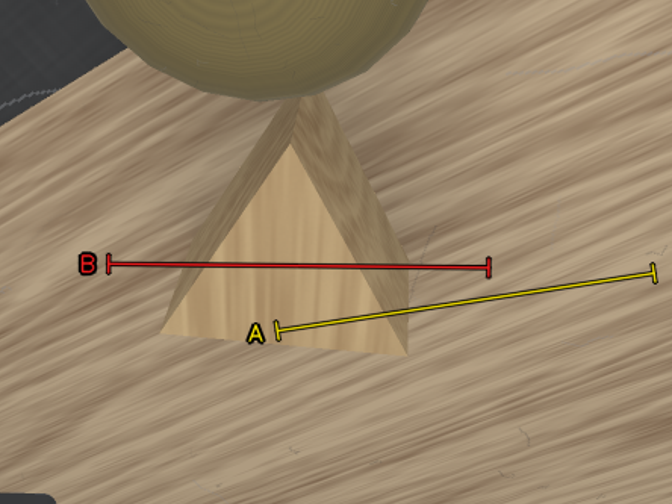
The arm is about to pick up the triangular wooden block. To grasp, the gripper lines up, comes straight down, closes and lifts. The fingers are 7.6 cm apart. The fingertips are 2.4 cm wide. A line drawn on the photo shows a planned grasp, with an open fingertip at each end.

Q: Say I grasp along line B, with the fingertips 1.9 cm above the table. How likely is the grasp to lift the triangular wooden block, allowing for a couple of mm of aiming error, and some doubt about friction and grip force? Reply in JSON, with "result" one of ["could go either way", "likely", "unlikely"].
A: {"result": "likely"}
